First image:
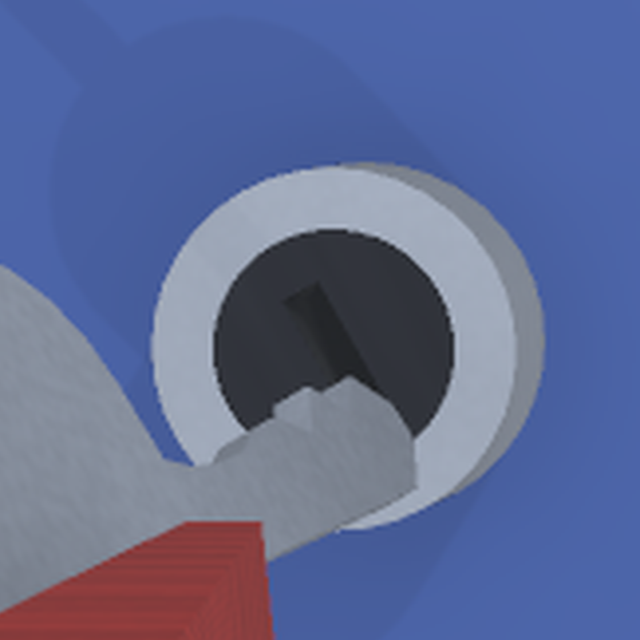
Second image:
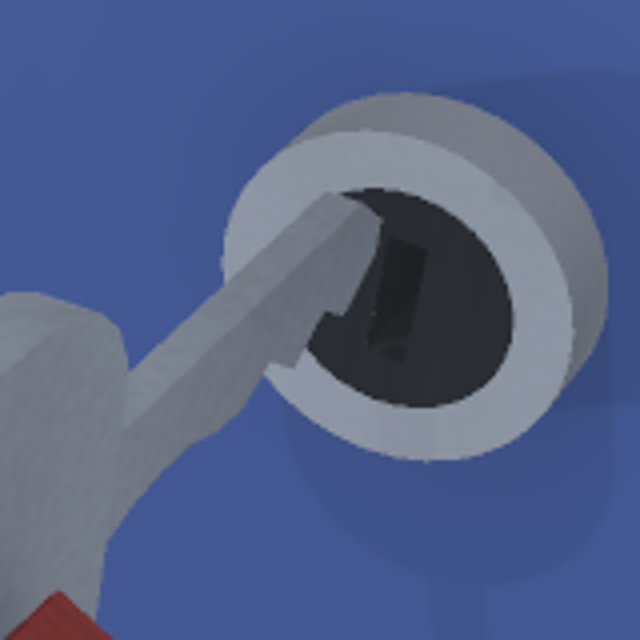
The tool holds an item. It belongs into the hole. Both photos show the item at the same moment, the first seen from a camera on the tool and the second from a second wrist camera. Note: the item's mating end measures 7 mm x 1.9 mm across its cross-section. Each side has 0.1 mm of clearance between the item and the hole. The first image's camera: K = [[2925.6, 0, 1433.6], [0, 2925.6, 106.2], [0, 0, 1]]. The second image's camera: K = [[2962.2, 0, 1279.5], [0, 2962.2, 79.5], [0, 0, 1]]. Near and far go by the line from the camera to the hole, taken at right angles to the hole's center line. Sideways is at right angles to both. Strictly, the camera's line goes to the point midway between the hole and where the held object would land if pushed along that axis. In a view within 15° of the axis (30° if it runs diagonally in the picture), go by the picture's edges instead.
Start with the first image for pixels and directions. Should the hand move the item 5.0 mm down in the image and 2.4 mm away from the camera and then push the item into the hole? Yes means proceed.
No. That move goes the wrong way. Shift the item 5.0 mm up in the image and 2.4 mm away from the camera. Then guide it straight in.
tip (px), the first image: (387, 431)
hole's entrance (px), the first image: (333, 349)
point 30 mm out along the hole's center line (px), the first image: (73, 428)
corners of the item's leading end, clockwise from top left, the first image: (361, 423), (393, 405), (413, 439), (382, 458)
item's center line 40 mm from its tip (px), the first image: (20, 576)
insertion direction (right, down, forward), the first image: [0.00, -0.03, 1.00]
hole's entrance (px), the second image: (396, 299)
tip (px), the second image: (360, 230)
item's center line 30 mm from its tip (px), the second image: (43, 539)
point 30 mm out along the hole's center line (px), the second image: (99, 611)
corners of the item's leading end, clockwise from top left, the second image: (345, 206), (381, 218), (375, 253), (340, 241)
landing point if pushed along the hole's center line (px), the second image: (387, 204)
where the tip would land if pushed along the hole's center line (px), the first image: (408, 423)
